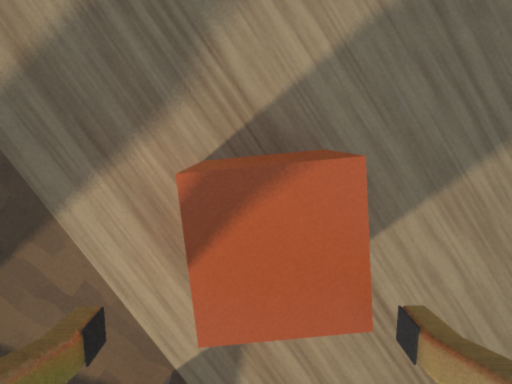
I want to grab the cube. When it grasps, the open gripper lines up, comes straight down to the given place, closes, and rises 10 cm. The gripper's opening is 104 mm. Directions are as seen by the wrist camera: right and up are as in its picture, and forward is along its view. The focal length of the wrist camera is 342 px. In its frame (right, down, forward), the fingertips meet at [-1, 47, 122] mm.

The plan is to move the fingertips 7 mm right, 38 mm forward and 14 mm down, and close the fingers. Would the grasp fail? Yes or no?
Yes

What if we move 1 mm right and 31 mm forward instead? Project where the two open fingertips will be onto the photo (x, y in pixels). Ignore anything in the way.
[138, 297] and [371, 296]

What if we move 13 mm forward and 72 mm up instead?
[119, 128] and [383, 129]
